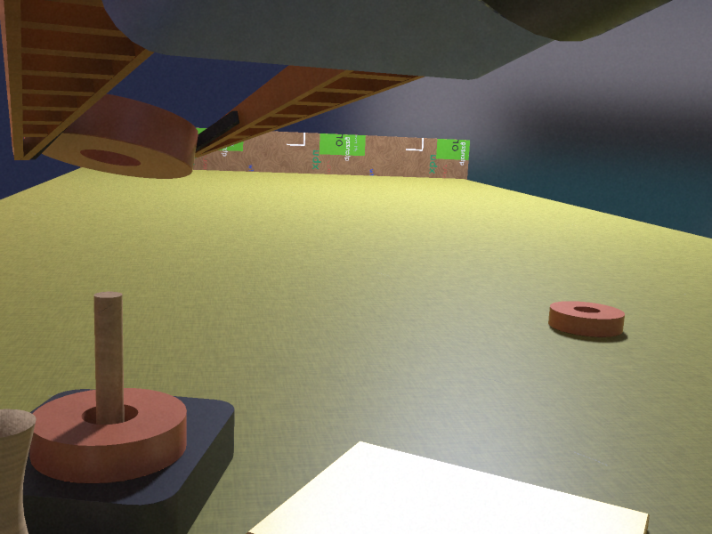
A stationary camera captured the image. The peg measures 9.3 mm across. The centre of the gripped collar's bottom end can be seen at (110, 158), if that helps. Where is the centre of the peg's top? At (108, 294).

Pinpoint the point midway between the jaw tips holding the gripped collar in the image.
(112, 152)
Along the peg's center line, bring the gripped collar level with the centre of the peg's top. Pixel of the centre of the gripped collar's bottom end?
(112, 297)
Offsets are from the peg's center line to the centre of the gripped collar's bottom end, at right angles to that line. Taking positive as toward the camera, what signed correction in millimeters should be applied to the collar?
-3.6 mm
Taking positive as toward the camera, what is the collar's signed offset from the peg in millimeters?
+3.6 mm
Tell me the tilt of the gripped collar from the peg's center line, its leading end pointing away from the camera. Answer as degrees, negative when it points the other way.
-15.3
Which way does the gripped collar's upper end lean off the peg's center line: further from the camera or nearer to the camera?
Further
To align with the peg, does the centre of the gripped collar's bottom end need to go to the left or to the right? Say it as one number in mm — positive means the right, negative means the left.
-1.5
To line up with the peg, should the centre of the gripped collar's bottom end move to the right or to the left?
Left
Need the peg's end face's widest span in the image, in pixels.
29
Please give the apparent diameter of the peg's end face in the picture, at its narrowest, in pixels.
6
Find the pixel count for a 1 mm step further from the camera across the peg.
0.7
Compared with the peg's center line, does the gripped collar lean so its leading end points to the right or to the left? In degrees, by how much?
9.5° left
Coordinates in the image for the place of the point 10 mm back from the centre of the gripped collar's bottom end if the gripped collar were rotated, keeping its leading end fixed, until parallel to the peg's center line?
(110, 126)
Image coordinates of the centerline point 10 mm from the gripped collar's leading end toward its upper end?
(115, 128)
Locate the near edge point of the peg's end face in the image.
(108, 297)
